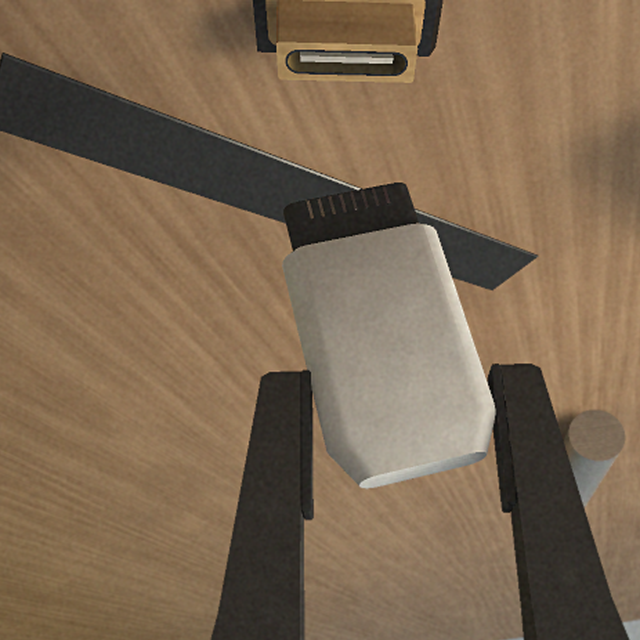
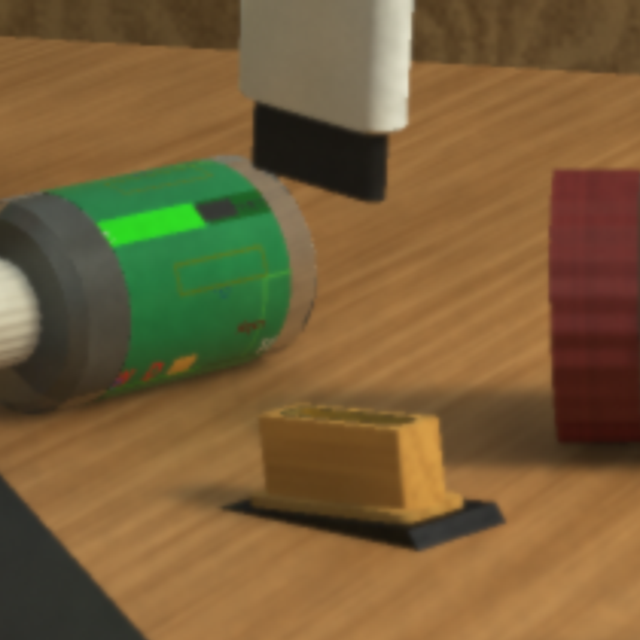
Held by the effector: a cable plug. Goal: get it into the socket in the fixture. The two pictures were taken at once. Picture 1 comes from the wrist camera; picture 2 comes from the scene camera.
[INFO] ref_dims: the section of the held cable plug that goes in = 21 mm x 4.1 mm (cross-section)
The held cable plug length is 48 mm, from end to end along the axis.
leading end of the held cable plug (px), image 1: (345, 199)
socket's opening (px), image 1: (346, 63)
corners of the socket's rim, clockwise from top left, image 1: (288, 51), (405, 54), (403, 74), (289, 71)
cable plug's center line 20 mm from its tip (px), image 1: (374, 301)
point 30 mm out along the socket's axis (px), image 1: (351, 194)
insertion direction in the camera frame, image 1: [-0.04, -0.91, 0.40]
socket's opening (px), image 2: (347, 416)
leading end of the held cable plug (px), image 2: (318, 182)
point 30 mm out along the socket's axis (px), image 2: (324, 190)
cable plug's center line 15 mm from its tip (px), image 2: (323, 71)
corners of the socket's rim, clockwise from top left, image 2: (277, 413), (300, 407), (418, 418), (395, 425)
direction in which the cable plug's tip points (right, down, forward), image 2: [-0.13, 0.91, 0.39]
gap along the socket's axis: 31.0 mm
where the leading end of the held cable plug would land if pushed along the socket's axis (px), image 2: (341, 415)
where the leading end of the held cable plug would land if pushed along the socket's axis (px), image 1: (341, 62)

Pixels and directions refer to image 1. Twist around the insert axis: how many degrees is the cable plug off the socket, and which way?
3.3°, counterclockwise

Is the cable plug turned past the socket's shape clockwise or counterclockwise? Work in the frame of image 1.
counterclockwise

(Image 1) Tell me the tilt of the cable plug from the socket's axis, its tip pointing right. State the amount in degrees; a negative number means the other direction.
-11.8

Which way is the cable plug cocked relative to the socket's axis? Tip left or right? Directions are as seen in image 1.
left

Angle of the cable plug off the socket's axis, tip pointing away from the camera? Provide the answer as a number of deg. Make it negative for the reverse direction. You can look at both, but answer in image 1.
-1.4

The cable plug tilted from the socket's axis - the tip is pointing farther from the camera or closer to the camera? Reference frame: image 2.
farther

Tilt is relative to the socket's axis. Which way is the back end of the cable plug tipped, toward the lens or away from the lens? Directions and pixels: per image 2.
Toward the lens

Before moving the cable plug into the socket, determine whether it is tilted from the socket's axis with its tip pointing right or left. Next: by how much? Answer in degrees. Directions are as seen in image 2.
8.0 degrees left

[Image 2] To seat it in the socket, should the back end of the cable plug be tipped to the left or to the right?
left

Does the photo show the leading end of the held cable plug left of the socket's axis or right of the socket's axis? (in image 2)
left

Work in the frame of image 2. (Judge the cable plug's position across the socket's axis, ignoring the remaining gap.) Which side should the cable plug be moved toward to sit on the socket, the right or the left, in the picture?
right
